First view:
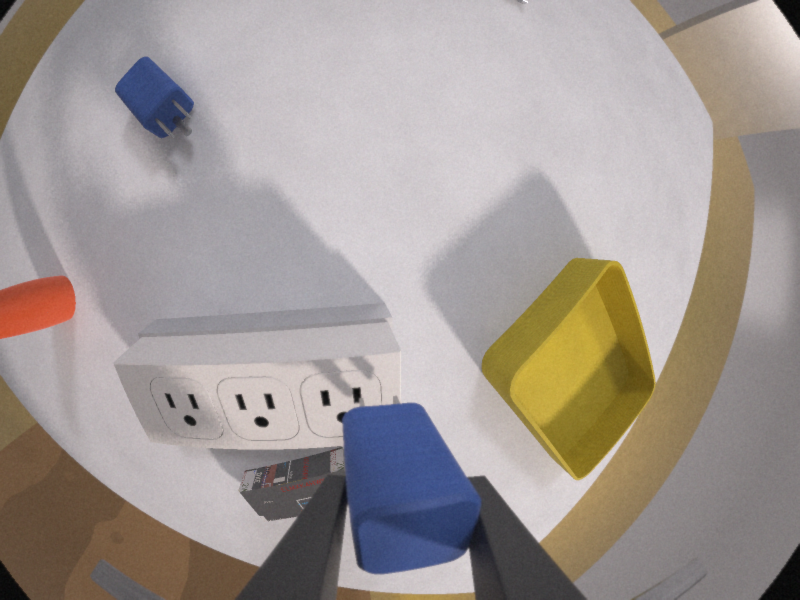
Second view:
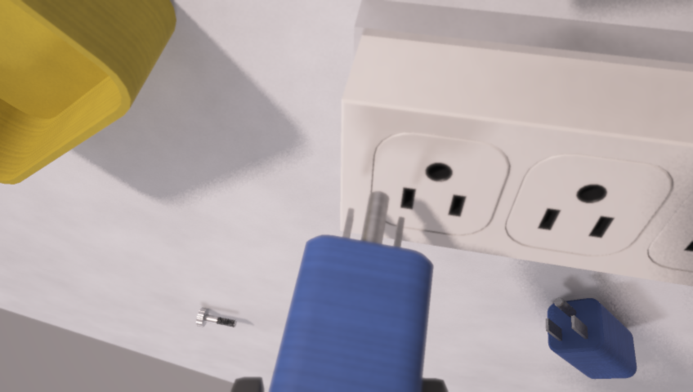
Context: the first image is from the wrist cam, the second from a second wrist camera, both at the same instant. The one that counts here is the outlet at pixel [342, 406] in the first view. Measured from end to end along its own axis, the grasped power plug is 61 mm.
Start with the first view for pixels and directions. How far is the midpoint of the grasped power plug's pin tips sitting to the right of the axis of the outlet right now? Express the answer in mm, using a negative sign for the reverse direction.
13.5
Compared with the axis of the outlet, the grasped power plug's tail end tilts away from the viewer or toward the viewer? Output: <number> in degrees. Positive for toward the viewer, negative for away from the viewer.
11
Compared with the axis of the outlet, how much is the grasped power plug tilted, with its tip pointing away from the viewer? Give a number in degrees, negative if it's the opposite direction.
11
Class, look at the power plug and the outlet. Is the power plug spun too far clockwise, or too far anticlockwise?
clockwise
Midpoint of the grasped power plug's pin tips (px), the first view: [378, 415]
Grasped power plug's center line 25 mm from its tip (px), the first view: [389, 453]
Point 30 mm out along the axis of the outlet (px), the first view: [347, 462]
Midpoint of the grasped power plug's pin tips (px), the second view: [377, 207]
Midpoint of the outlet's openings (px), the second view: [435, 188]
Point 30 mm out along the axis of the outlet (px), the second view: [426, 289]
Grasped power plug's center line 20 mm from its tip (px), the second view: [364, 283]
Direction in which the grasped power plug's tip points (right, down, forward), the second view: [0.18, -0.84, 0.51]
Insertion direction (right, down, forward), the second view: [0.19, -0.73, 0.66]
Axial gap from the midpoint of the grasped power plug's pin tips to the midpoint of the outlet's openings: 8.5 mm
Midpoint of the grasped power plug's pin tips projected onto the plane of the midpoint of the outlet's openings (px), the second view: [382, 183]
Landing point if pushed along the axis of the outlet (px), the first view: [375, 402]
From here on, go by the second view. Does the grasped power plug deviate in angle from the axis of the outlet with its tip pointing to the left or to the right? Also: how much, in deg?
0°
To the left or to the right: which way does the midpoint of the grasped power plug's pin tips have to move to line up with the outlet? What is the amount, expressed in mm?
13.5 mm right
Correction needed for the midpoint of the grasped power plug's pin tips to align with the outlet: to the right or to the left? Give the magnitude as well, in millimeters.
13.5 mm right
